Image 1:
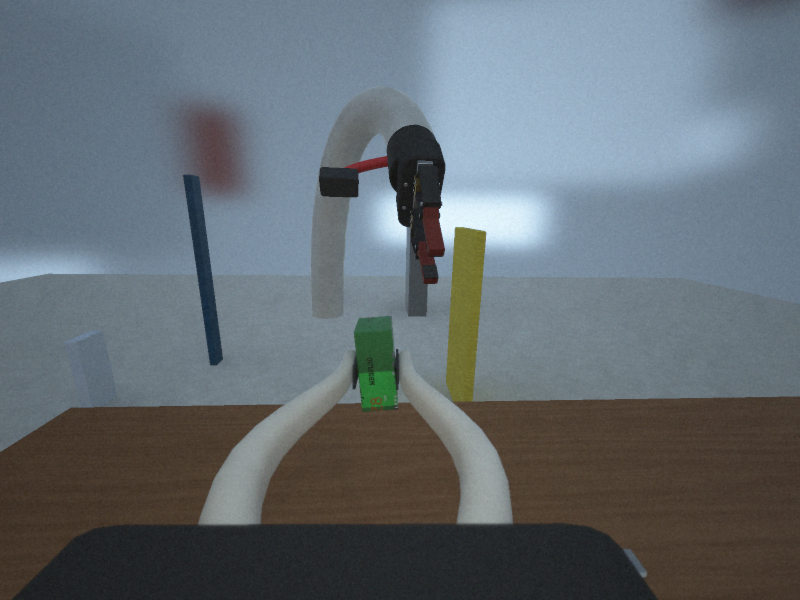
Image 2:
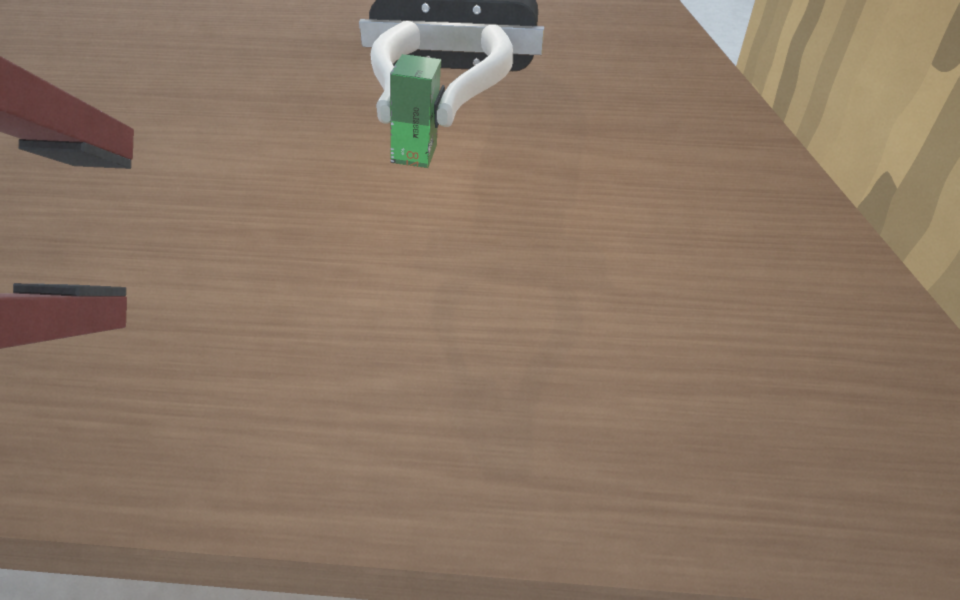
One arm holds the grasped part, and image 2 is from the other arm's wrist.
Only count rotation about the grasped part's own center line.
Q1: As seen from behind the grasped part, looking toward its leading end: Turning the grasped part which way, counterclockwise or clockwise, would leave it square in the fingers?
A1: Clockwise
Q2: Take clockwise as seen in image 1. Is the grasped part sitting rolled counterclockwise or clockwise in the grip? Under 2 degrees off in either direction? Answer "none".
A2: Counterclockwise
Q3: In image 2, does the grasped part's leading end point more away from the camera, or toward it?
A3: Toward
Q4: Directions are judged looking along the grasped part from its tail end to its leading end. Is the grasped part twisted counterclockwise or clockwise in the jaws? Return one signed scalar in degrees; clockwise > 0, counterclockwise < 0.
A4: -5.1
